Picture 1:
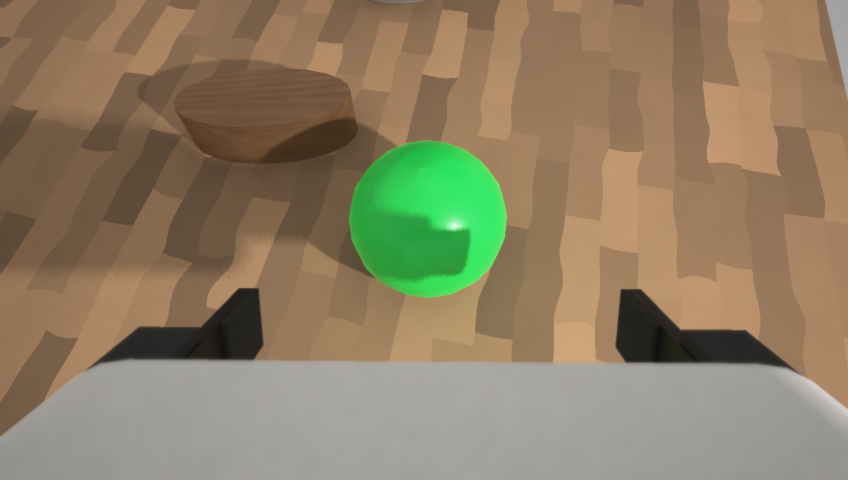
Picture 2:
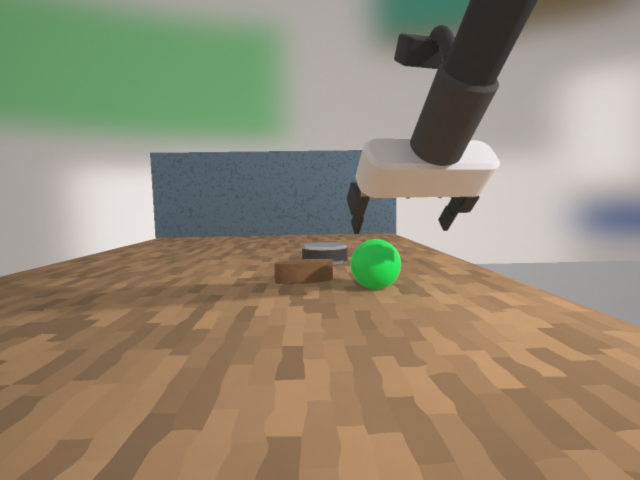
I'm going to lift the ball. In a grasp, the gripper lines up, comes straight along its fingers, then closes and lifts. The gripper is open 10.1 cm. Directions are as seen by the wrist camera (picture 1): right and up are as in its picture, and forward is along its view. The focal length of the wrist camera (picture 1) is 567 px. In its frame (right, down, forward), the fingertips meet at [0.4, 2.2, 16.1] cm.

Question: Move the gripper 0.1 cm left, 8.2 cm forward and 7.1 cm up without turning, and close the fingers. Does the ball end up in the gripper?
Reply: No.

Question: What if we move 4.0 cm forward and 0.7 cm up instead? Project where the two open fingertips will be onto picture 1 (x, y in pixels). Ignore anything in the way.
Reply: [293, 282] and [579, 283]
